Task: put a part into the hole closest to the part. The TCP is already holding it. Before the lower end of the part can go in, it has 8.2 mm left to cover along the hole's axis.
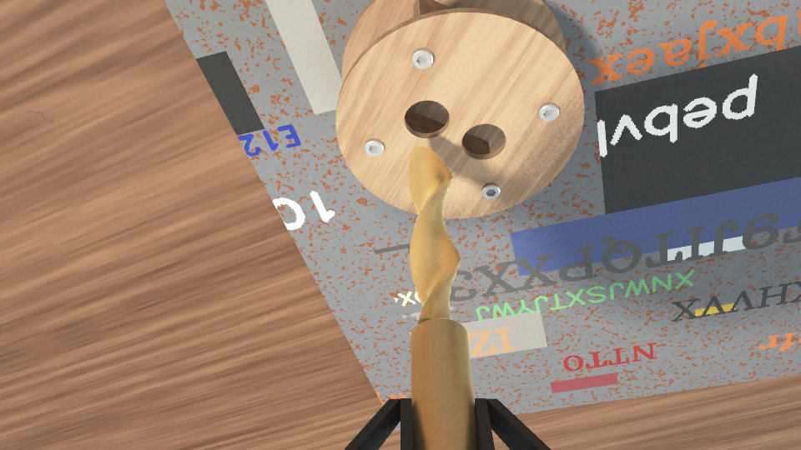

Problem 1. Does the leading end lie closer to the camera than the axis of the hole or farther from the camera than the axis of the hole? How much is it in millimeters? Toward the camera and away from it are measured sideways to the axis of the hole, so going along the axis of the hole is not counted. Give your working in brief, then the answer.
Leading end at [429, 159], hole at [427, 119]
Gap along the axis ≈ 8.2 mm
Pushed straight in, it lands at [428, 137]
Its miss has a component of 17.3 px farther from the camera
Scale that way ≈ 3.72 px/mm
Offset = 17.3 / 3.72 = 4.7 mm
Final answer: Farther, 4.7 mm
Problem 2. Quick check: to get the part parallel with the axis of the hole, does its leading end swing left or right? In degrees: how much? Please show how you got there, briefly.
Leading end at [429, 159]
50 mm back along its center line: [439, 350]
If it were straight, that would be at [439, 350]
The difference has a component of 0.0 px left
At about 6.23 px/mm, that's 0.0 / 6.23 = 0.0 mm
Its rear end leans asin(0.0 / 50) = 0° that way
Final answer: 0 deg
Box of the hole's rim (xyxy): [404, 100, 449, 138]
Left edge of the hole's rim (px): [404, 121]
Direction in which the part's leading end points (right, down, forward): [0.00, -0.68, 0.73]
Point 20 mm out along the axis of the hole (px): [429, 177]
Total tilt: 0 deg
